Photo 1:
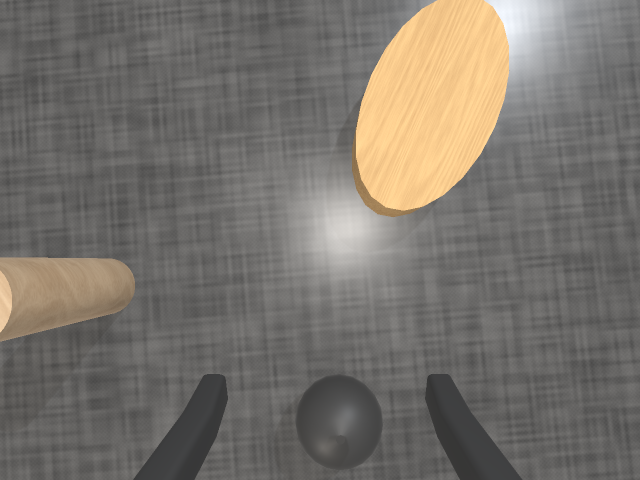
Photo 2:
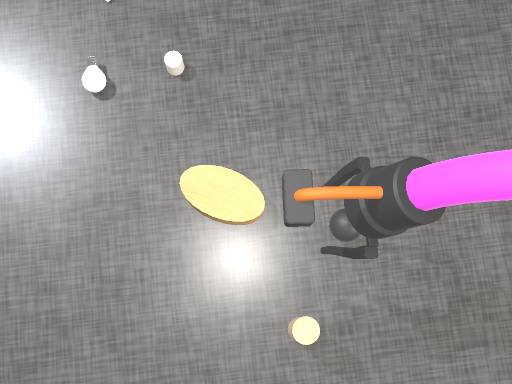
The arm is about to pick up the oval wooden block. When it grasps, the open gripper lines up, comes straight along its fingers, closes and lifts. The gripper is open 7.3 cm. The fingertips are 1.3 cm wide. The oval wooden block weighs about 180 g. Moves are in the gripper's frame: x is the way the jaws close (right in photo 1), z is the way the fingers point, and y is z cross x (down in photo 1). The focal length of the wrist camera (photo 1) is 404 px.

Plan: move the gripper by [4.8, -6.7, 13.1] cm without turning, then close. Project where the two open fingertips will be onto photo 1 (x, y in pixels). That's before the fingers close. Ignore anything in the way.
[343, 144] and [464, 143]

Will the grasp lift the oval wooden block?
No

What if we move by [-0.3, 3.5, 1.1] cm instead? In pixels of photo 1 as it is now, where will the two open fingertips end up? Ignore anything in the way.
[233, 433] and [405, 433]

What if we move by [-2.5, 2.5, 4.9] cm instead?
[203, 358] and [348, 358]
